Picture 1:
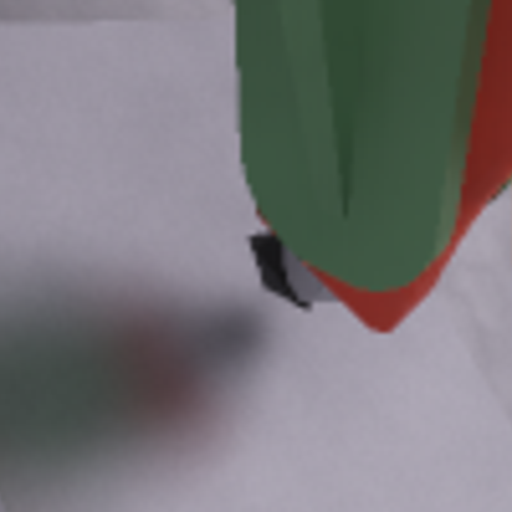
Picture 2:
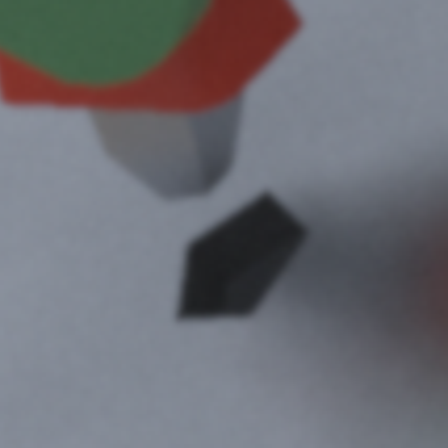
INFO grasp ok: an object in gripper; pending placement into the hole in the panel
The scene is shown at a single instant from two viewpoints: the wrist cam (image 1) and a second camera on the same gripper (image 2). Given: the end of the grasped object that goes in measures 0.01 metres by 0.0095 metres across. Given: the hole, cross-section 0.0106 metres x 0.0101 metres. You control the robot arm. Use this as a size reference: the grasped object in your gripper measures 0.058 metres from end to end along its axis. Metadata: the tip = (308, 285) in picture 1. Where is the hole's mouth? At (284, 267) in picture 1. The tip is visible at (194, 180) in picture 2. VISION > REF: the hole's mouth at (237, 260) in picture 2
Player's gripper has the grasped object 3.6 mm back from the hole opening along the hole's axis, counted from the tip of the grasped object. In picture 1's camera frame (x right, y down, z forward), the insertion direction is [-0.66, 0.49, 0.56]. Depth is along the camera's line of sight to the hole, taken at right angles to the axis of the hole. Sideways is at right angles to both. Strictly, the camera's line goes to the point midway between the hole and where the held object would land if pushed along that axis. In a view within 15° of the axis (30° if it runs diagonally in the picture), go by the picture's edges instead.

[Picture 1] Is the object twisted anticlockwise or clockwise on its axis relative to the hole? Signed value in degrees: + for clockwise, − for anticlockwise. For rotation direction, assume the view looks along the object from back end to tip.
-16

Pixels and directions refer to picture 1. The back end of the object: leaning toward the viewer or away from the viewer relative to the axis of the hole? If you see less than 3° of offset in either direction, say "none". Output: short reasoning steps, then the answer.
If it were straight, the object would be seen about 57° from end-on
It's seen about 38° from end-on
Its back end leans 57 - 38 = 19° toward the viewer, so its tip points away from the viewer
=> Toward

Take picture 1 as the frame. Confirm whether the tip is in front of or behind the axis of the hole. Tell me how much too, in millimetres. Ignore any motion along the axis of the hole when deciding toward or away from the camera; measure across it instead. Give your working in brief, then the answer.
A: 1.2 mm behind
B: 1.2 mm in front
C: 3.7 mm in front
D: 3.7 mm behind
Picture 1: tip at (308, 285), hole at (284, 267)
Picture 2: tip at (194, 180), hole at (237, 260)
Let g be the gap along the axis, d the offset away from picture 1's camera, and s the offset downward in picture 1
s ≈ 3.1 mm
In picture 1 it looks 1.0 mm out along the axis: 0.84 g + 0.55 d - 0.01 s = 1.0
In picture 2 it looks -1.8 mm across the axis (down is positive): 0.88 d + 0.48 s = -1.8
Solving: g = 3.7 mm, d = -3.7 mm
=> C

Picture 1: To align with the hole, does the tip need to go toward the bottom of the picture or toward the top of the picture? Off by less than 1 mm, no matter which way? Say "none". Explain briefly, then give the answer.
Tip at (308, 285), hole at (284, 267)
Gap along the axis ≈ 3.6 mm
Pushed straight in, it lands at (286, 301)
Its miss has a component of 28.5 px toward the bottom of the picture
Scale that way ≈ 9.25 px/mm
Offset = 28.5 / 9.25 = 3.1 mm
=> Up
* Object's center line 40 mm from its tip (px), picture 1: (499, 73)
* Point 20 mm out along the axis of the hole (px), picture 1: (416, 169)
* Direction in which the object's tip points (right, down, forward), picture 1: [-0.38, 0.45, 0.80]
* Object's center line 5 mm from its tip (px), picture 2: (169, 115)
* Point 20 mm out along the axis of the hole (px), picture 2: (40, 69)
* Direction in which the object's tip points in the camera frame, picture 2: [0.37, 0.84, 0.40]
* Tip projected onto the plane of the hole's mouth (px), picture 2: (227, 212)
